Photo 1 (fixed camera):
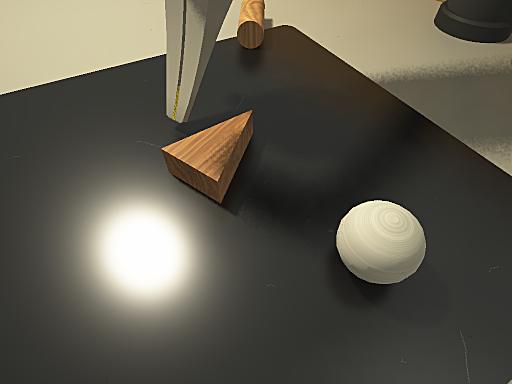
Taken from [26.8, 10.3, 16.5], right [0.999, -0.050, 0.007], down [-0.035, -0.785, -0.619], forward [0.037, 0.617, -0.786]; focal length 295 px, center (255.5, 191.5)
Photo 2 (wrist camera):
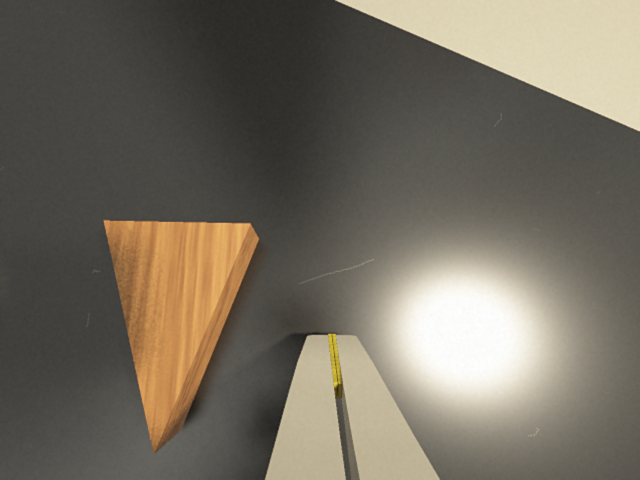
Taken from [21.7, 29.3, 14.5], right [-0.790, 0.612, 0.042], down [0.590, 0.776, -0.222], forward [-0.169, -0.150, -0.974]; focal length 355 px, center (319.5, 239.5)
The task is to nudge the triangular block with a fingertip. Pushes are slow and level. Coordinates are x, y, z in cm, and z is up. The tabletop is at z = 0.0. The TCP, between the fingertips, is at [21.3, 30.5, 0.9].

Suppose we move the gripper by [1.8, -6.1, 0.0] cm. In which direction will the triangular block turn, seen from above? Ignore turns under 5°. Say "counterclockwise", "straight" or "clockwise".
counterclockwise
